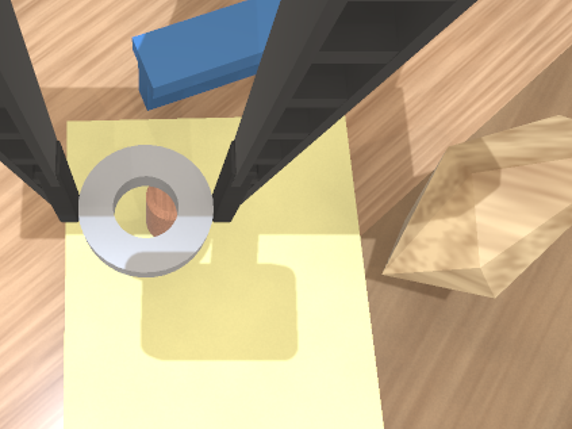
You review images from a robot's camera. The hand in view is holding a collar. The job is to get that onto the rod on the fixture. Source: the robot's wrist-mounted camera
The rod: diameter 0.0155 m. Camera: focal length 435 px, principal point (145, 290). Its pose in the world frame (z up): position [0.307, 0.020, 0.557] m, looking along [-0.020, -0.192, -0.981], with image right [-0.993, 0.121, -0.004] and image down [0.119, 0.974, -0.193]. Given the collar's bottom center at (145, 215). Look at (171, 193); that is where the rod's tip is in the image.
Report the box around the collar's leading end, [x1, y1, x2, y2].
[81, 156, 210, 277]
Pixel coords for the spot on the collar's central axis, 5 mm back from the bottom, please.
(145, 208)
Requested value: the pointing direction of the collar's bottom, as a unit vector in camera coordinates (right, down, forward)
[0.00, 0.20, 0.98]
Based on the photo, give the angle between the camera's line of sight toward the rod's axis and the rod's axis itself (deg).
24
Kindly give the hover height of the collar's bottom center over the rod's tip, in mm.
1.8
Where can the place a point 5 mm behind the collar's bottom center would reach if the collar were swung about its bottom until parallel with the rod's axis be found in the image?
(145, 208)
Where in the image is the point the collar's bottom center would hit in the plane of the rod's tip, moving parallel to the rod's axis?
(145, 217)
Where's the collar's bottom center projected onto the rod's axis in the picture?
(171, 191)
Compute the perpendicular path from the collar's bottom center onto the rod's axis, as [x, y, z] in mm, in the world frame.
[-8.6, -6.6, 0.0]
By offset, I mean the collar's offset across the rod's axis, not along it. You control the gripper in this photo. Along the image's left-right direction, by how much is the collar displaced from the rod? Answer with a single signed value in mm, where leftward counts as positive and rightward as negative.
+7.2 mm
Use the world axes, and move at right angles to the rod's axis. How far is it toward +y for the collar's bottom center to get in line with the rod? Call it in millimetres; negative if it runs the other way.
-6.6
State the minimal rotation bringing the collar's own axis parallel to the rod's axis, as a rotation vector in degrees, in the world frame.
[0, 0, 0]
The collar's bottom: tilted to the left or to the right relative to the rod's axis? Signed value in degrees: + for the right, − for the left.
0
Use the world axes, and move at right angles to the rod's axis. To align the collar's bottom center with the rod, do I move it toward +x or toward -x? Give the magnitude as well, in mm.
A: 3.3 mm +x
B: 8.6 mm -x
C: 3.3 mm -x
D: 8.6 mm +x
B
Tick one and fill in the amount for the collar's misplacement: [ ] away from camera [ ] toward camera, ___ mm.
Toward camera, 8.1 mm
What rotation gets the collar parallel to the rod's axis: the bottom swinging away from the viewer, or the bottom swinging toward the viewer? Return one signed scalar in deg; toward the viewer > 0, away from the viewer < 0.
0
